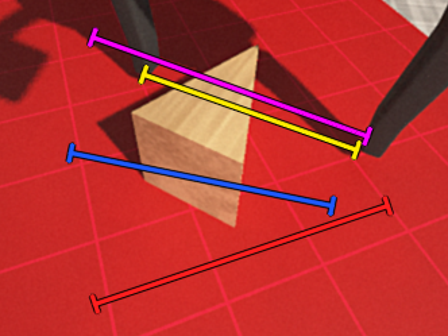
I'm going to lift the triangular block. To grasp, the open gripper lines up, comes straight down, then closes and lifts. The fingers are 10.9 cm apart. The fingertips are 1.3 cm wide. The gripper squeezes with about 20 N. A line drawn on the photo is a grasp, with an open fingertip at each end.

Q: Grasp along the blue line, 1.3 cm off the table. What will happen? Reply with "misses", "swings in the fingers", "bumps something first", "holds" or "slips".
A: holds
